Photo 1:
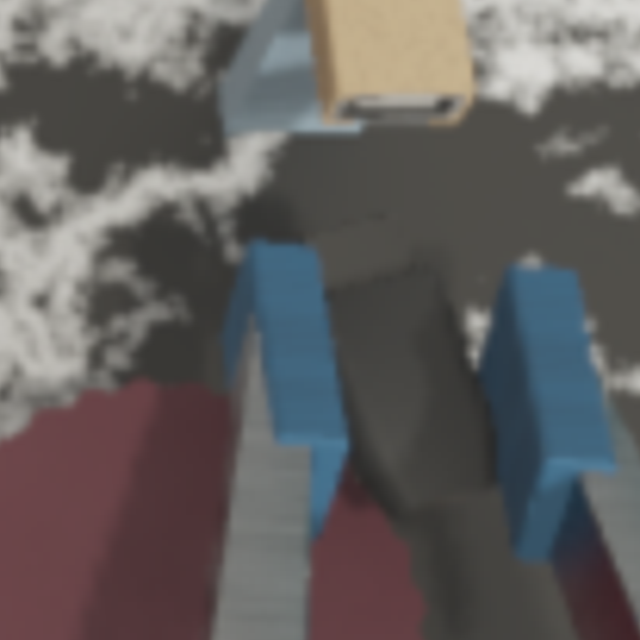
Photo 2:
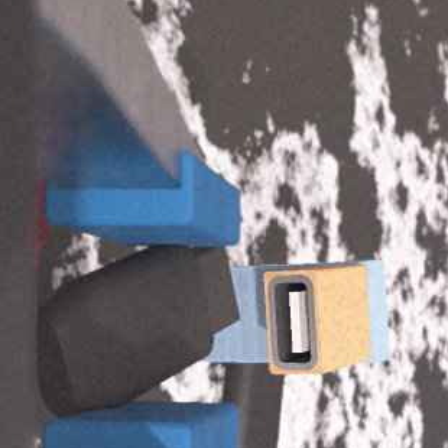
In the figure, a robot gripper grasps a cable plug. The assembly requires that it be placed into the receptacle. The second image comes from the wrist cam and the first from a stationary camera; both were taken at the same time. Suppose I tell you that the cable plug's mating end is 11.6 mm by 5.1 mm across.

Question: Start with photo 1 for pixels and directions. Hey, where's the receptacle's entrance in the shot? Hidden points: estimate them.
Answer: (397, 107)

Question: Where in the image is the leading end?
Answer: (342, 228)

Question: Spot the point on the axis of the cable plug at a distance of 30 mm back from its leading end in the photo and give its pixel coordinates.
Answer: (436, 480)

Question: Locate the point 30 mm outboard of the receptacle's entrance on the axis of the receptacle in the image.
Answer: (433, 358)

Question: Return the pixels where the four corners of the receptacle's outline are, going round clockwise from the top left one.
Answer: (350, 99), (457, 96), (445, 116), (338, 118)

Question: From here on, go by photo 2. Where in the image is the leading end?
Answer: (220, 281)

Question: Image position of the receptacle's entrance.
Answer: (292, 322)

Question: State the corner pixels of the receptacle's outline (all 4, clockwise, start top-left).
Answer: (273, 283), (306, 281), (311, 363), (278, 362)

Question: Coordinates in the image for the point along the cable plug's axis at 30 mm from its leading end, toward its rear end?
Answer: (65, 360)

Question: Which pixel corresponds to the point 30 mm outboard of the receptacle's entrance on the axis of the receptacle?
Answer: (169, 346)

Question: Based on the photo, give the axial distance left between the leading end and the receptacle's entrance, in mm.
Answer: 13 mm

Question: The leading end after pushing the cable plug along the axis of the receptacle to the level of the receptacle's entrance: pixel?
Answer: (269, 276)

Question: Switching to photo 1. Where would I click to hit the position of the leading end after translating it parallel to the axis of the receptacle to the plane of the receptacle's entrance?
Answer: (328, 121)

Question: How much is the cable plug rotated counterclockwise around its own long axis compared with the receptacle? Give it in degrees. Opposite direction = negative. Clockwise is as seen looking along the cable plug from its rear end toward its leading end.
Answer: -1

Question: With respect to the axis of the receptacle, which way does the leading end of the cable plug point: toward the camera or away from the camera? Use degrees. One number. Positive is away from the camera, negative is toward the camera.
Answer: -9

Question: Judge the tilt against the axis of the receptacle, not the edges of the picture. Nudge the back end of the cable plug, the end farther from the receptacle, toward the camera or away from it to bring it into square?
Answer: Toward the camera

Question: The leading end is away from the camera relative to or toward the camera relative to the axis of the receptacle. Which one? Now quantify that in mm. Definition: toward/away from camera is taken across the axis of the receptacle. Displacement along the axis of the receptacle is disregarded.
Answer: away, 2 mm

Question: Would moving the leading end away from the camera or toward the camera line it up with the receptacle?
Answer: toward

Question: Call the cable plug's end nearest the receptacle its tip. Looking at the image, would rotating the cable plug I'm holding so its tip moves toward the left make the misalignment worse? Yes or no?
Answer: Yes

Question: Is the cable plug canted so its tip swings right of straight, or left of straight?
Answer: Left
